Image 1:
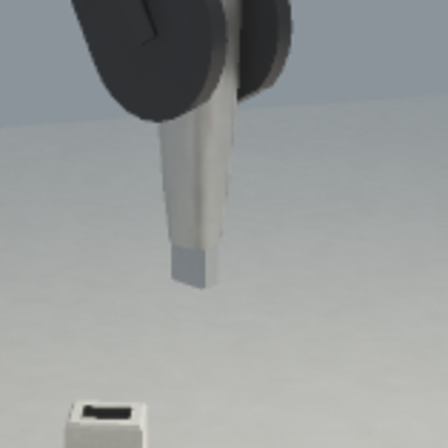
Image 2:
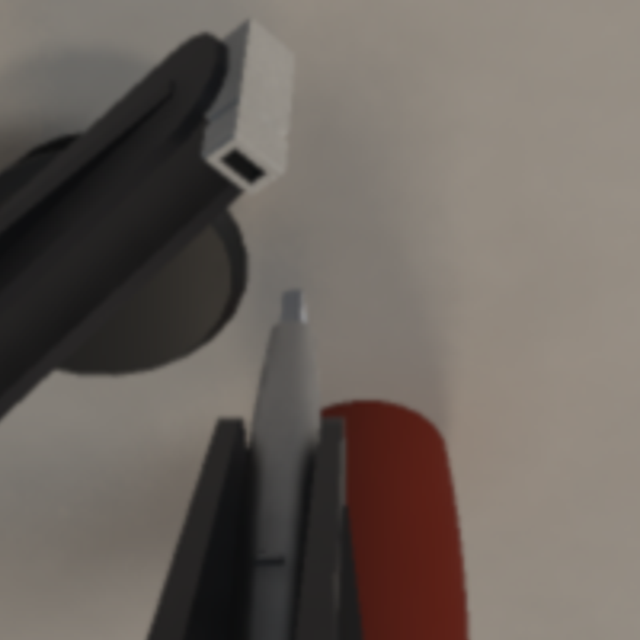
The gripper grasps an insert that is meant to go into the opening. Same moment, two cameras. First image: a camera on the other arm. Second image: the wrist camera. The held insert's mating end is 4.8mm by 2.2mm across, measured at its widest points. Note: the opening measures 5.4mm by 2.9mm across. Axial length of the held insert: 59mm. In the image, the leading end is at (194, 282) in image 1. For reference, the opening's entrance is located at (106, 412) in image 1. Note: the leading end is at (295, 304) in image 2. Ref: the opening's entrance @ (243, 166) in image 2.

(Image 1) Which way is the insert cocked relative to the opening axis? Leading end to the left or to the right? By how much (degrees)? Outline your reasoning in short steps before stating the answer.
Leading end at (194, 282)
10 mm back along its center line: (195, 192)
If it were straight, that would be at (195, 192)
The difference has a component of 0.0 px to the left
At about 9.3 px/mm, that's 0.0 / 9.3 = 0.0 mm
Its tail end leans asin(0.0 / 10) = 0° that way
So: 0°
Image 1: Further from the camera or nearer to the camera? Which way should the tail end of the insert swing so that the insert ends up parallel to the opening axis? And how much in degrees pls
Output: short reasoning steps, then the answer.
If it were straight, the insert would be seen about 68° from end-on
It's seen about 68° from end-on
Its tail end leans 68 - 68 = 0°
So: 0°
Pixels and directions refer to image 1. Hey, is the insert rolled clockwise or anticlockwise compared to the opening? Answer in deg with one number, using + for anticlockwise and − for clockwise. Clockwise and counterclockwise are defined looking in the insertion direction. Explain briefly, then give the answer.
Across its leading end, its midline runs from (177, 276) to (211, 288)
Matched to the opening, that would run from (172, 281) to (216, 282)
So it's rolled about 37° clockwise
So: -37
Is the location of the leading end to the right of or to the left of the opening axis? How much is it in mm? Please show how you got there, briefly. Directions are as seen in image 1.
Leading end at (194, 282), opening at (106, 412)
Gap along the axis ≈ 15.0 mm
Pushed straight in, it lands at (193, 413)
Its miss has a component of 86.4 px to the right
Scale that way ≈ 9.12 px/mm
Offset = 86.4 / 9.12 = 9.5 mm
So: 9.5 mm right
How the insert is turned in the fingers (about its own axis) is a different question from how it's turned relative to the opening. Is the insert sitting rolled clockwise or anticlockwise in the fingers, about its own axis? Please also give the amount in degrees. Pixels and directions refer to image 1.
5° anticlockwise
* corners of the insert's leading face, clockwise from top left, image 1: (171, 279), (184, 273), (218, 285), (205, 291)
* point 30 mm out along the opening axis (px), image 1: (107, 146)
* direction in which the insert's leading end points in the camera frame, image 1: [-0.01, 0.99, 0.12]
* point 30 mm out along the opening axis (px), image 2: (217, 374)
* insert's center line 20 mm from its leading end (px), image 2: (284, 461)
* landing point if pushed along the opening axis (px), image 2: (301, 208)
